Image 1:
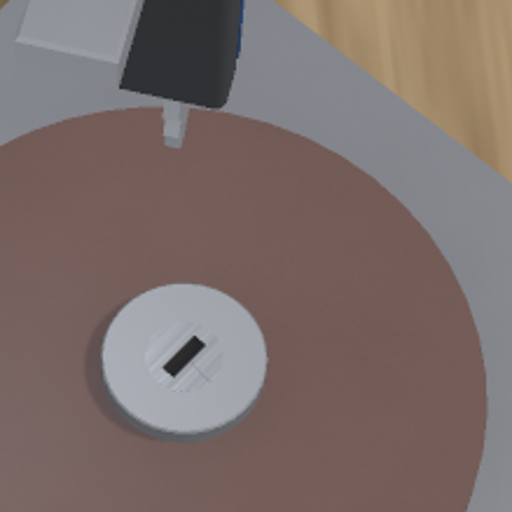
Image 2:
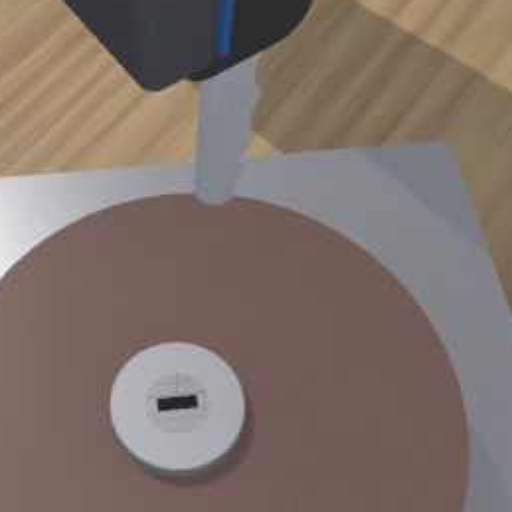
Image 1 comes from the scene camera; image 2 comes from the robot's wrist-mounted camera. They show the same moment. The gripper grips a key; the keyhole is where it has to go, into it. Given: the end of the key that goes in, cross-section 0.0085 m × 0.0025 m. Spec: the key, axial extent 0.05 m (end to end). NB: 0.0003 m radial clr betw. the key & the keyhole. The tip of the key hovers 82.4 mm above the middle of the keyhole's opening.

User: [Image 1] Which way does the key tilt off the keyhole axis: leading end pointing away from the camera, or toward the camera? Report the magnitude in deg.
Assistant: 0°
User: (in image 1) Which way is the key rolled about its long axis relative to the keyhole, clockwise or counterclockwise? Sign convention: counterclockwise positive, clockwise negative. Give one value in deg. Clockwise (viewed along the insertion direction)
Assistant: 28
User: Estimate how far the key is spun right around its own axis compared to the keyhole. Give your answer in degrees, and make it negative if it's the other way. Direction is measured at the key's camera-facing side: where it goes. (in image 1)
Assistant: 28
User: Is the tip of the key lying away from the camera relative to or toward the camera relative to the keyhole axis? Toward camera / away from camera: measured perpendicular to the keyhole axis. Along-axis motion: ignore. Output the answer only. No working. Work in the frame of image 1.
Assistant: Toward
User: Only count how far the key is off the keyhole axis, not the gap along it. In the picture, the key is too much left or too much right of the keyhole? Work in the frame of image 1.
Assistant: Too much left
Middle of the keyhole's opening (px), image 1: (184, 356)
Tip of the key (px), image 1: (174, 140)
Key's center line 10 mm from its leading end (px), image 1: (175, 106)
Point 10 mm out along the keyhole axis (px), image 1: (185, 332)
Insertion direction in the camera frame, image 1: [0.02, 0.37, 0.93]
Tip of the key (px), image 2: (220, 195)
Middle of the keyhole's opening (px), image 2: (177, 403)
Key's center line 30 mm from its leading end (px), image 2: (236, 52)
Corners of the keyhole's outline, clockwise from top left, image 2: (156, 398), (196, 394), (198, 407), (158, 411)
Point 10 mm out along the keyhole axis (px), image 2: (178, 385)
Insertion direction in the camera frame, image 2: [0.01, 0.53, 0.85]
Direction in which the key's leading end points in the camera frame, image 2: [0.01, 0.53, 0.85]
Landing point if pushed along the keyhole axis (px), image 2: (196, 405)
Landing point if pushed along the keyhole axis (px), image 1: (164, 368)
